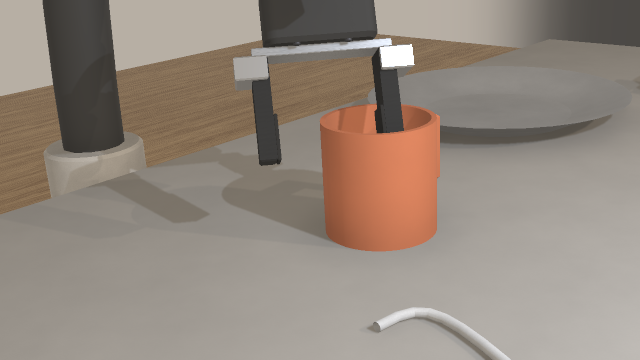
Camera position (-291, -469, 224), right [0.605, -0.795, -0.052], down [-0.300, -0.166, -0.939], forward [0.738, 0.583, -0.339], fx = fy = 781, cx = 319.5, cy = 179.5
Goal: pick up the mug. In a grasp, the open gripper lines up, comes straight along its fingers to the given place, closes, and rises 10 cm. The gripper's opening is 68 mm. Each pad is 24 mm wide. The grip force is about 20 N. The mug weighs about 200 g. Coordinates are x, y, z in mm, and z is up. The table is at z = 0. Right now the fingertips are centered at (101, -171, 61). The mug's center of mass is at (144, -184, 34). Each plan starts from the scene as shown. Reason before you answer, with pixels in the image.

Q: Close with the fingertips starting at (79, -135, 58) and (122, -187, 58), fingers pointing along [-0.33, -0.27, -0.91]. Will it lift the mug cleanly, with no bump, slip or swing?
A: Open fingertips: (269, 164) and (370, 158)
Their height above the table: 58 mm
Way in: clear.
The fingers overlap it by 31 mm from their tips.
Width at the pads: 9 mm
Once gripped, the pads press on it about 15° from head-on.
Weight: about 200 g
Center of mass: (384, 180)
The pads can hold that.
Answer: Yes

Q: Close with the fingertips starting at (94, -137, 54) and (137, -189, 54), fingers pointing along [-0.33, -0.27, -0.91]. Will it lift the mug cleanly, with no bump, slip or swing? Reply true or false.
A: Open fingertips: (286, 162) and (385, 156)
Their height above the table: 54 mm
Way in: clear.
The fingers overlap it by 34 mm from their tips.
Width at the pads: 8 mm
Once gripped, the pads press on it about 10° from head-on.
Weight: about 200 g
Center of mass: (384, 180)
The pads can hold that.
Answer: true
